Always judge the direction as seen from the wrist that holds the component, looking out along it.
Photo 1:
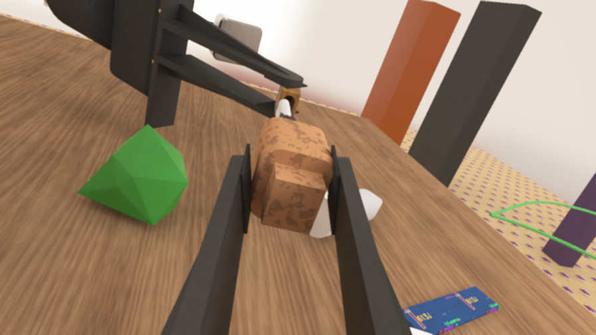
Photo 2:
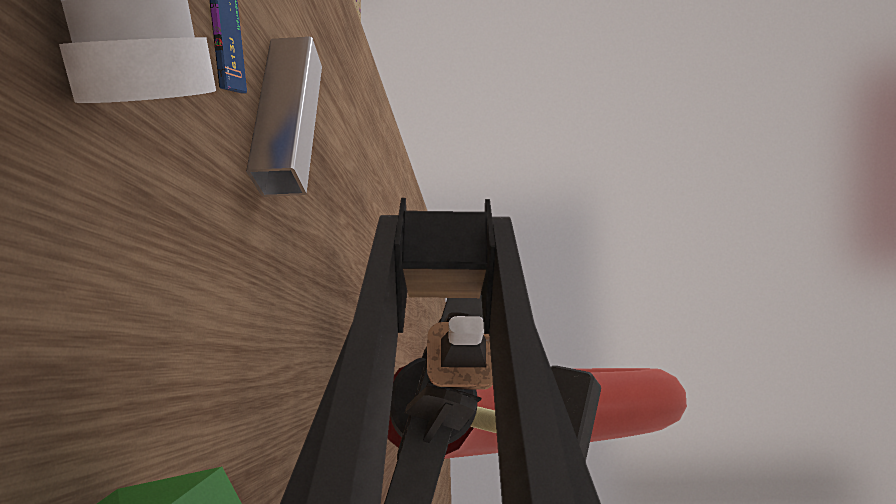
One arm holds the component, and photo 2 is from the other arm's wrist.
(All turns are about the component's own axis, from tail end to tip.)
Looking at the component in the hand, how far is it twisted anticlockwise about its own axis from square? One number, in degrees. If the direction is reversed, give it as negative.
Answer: -16
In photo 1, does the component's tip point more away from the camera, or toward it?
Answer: Away
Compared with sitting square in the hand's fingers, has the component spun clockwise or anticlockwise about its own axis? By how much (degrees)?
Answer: Clockwise, 16 degrees
